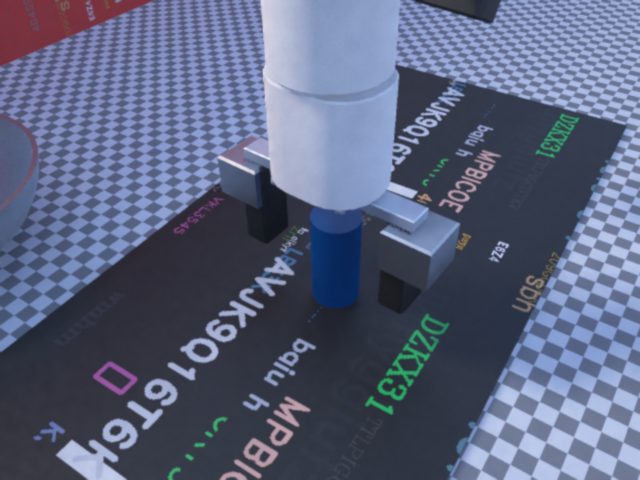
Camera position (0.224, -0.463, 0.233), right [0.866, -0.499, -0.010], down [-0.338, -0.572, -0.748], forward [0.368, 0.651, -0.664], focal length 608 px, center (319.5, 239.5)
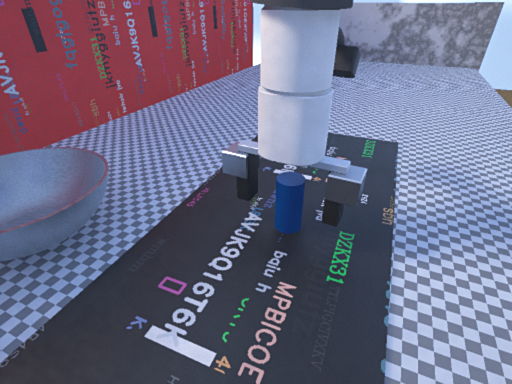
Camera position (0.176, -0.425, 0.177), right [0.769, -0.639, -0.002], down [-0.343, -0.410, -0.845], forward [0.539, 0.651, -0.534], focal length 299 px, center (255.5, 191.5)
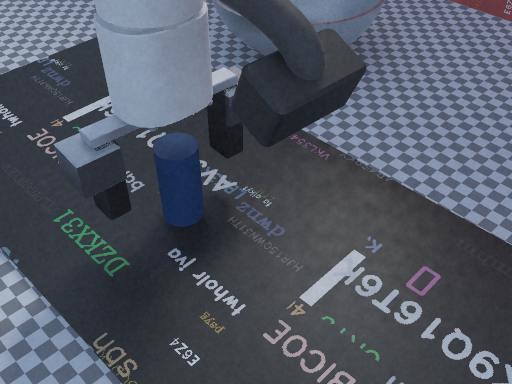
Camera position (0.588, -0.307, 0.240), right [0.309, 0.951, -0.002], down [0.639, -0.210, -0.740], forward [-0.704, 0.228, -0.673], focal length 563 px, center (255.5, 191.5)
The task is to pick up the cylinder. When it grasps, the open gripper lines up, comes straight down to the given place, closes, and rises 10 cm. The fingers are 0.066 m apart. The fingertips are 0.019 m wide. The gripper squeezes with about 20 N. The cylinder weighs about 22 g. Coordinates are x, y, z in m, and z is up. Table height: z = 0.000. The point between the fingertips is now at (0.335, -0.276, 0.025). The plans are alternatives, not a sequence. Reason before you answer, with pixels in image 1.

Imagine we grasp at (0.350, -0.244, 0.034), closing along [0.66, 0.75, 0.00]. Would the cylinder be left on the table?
Open fingertips: (310, 244) and (335, 168)
Their height above the table: 0.034 m
Way in: a finger hits the cylinder at (323, 232).
Answer: Yes.

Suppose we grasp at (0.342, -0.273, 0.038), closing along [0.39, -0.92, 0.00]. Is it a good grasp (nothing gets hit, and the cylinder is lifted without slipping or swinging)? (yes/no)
Open fingertips: (285, 210) and (395, 263)
Their height above the table: 0.038 m
Way in: clear.
The fingers overlap it by 0.013 m from their tips.
Width at the pads: 0.024 m
Once gripped, the pads press on it head-on.
Weight: about 22 g
Center of mass: (335, 255), 0.001 m horizontally from the middle of where it's gripped
The pads can hold that.
Answer: yes

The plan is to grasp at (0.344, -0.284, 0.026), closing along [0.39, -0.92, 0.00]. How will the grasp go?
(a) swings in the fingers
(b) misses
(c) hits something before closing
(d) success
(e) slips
Open fingertips: (301, 238) and (412, 293)
Their height above the table: 0.026 m
Way in: clear.
The fingers overlap it by 0.025 m from their tips.
Width at the pads: 0.024 m
Once gripped, the pads press on it head-on.
Weight: about 22 g
Center of mass: (335, 255), 0.001 m horizontally from the middle of where it's gripped
The pads can hold that.
Answer: d
